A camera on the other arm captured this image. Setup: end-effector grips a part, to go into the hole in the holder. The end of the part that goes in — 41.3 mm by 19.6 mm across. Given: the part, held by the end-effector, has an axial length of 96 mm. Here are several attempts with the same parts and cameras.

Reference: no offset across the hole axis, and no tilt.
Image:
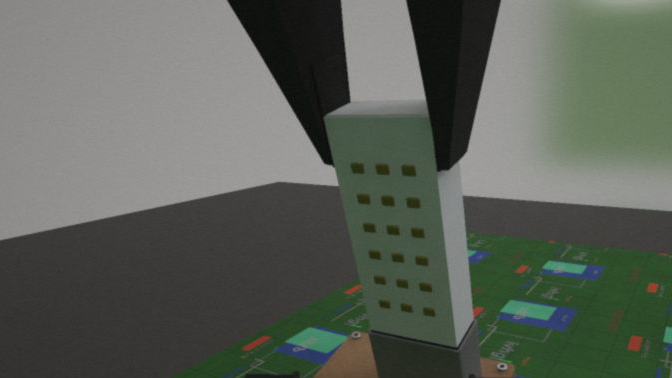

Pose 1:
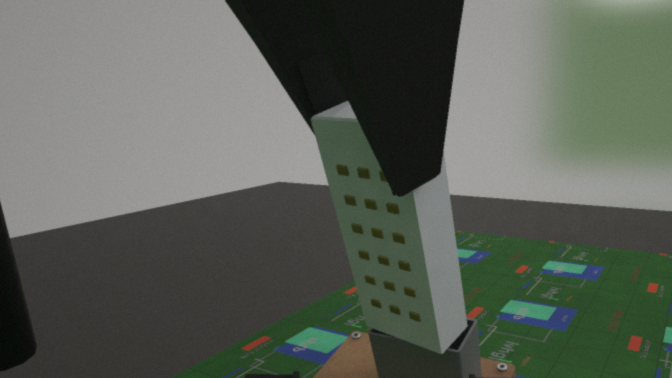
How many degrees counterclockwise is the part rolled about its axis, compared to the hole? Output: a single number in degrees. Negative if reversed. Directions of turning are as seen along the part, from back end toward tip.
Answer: -11
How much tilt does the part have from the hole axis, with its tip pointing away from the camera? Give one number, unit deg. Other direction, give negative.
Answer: 1

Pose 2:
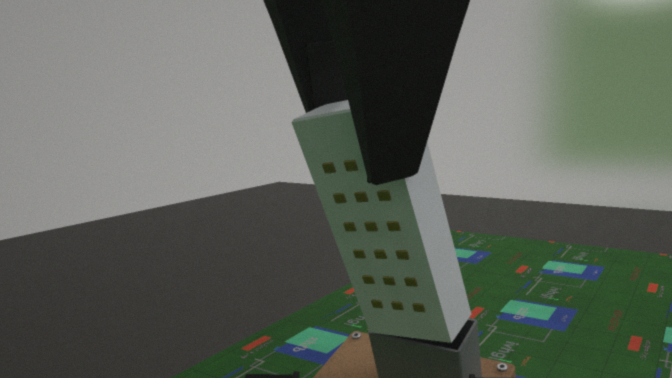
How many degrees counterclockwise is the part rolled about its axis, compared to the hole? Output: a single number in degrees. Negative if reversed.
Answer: -3
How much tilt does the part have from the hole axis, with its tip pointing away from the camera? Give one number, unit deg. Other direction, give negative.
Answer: -4

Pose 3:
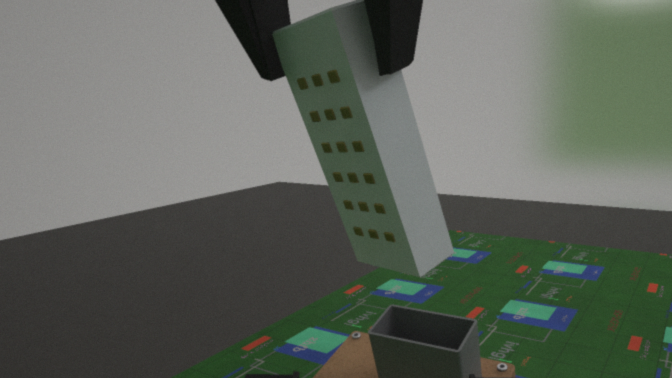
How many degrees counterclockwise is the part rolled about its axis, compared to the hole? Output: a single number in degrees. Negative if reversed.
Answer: -20
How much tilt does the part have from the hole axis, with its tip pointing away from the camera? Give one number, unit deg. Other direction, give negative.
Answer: -5

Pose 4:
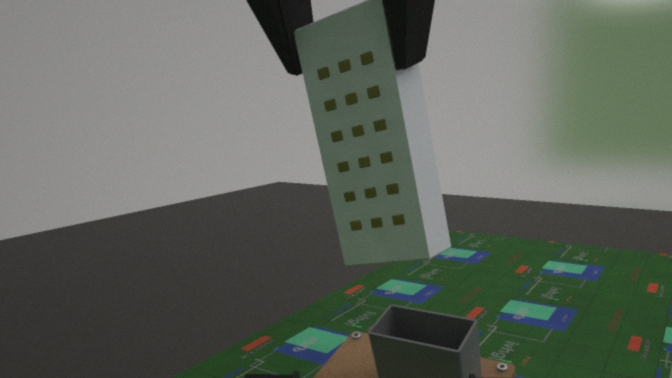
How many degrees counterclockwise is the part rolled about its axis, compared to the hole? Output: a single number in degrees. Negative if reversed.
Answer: 0
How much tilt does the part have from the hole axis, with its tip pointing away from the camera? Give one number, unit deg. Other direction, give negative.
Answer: -20

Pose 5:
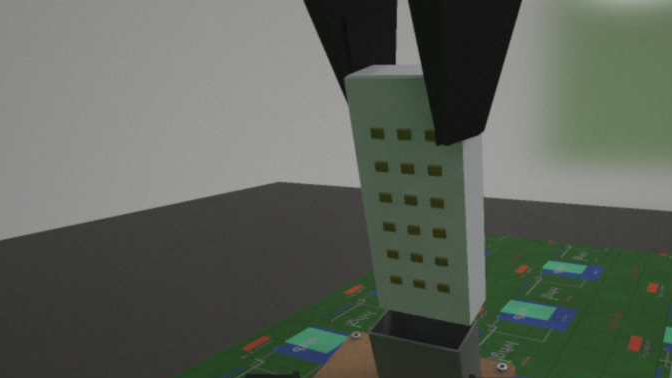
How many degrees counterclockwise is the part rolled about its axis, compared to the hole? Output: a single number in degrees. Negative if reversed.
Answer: 1
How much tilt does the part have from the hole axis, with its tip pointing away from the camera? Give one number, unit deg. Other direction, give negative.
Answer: 0

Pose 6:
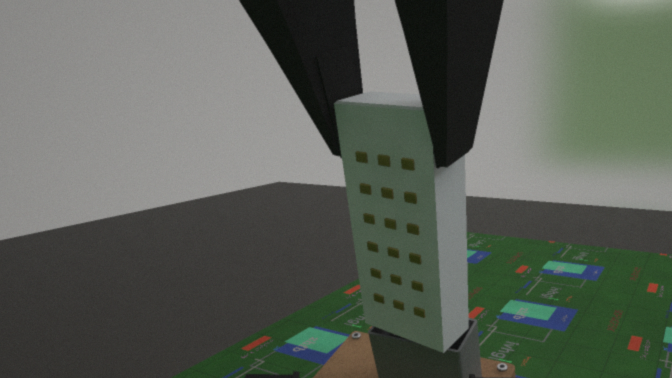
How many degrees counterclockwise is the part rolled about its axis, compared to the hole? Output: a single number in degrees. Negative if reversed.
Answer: -10
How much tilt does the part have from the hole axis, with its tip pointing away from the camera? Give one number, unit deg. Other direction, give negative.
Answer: -2

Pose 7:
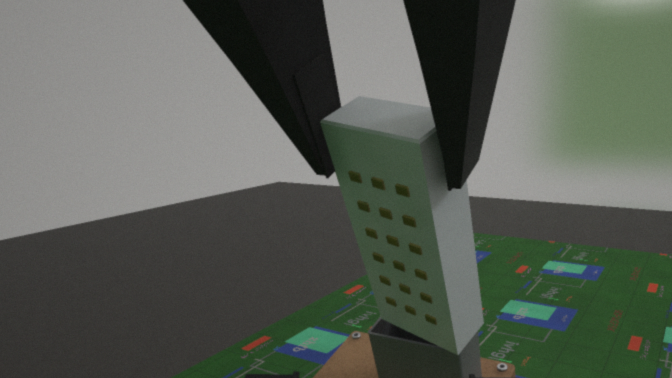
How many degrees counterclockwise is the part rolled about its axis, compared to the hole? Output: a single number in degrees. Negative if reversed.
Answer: -13
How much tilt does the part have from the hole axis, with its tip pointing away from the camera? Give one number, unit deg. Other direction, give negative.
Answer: 10
